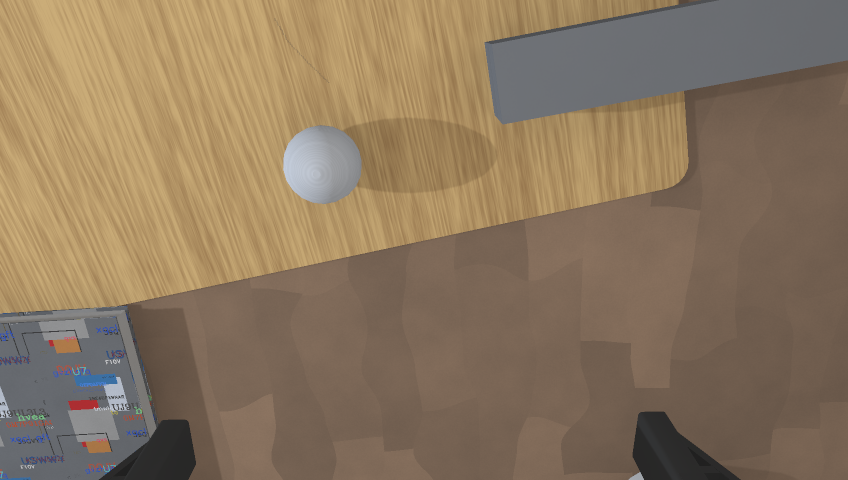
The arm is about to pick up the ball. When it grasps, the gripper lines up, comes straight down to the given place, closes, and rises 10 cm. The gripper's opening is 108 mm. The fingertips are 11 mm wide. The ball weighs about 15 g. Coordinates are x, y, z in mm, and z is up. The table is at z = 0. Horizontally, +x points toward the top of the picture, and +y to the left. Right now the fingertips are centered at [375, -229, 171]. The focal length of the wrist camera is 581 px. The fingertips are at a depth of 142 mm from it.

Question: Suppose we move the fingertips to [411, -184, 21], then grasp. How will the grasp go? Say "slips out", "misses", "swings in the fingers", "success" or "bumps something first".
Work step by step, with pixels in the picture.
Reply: Open fingertips: [201, 162] and [434, 160]
Their height above the table: 21 mm
Way in: clear.
The fingers overlap it by 15 mm from their tips.
Width at the pads: 34 mm
Once gripped, the pads press on it about 10° from head-on.
Weight: about 15 g
Center of mass: [322, 164], 2 mm horizontally from the middle of where it's gripped
The pads can hold that.
Answer: success
